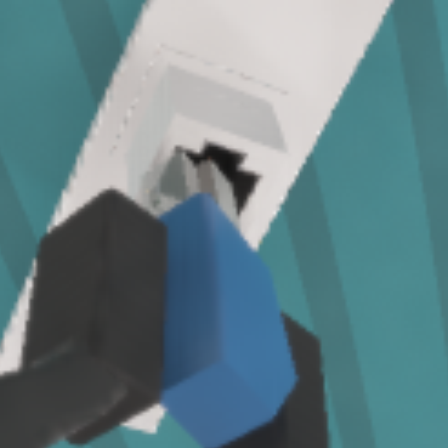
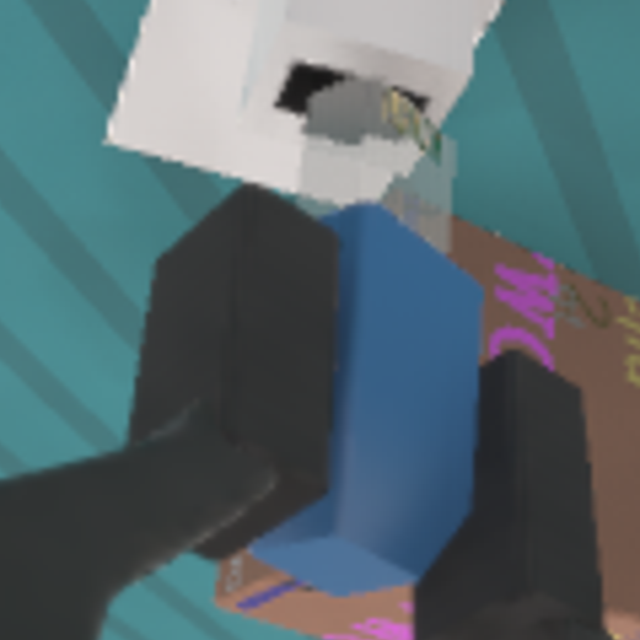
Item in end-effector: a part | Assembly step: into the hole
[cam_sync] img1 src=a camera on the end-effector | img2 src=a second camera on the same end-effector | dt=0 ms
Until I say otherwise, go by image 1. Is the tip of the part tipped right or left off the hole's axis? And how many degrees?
0°
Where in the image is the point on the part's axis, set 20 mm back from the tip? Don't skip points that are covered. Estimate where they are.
(198, 283)
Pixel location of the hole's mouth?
(208, 183)
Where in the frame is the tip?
(185, 193)
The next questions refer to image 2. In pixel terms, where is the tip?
(384, 117)
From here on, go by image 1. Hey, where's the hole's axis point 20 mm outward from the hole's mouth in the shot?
(224, 270)
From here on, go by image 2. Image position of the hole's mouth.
(349, 102)
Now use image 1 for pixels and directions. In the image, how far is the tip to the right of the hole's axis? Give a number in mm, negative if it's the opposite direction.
-3
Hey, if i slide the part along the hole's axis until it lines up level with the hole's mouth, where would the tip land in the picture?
(184, 186)
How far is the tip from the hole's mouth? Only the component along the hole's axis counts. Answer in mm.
2 mm
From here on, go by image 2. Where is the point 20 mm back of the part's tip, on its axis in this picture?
(362, 318)
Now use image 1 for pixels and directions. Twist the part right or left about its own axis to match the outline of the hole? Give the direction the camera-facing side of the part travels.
left
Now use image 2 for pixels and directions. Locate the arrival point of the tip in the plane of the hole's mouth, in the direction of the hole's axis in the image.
(385, 101)
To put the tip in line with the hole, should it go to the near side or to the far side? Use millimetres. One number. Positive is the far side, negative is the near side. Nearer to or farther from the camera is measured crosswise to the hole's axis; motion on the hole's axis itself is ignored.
+1
